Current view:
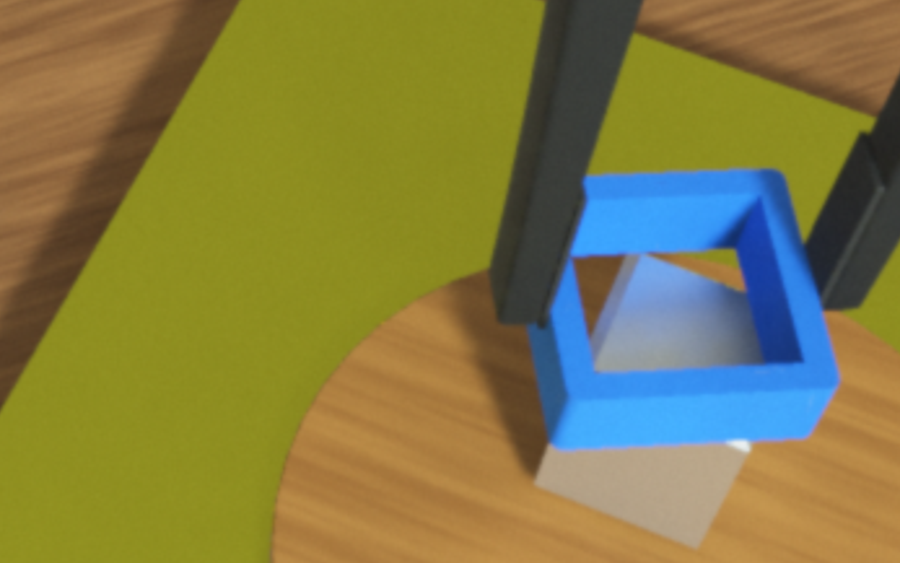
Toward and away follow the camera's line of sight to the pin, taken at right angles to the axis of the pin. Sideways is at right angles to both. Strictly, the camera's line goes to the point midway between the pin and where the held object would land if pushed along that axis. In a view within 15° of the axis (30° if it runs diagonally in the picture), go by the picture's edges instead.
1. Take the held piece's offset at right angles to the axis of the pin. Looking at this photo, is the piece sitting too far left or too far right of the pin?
It's sitting too far left.
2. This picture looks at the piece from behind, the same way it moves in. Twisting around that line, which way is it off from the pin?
Counterclockwise.
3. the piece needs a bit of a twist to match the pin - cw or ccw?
cw
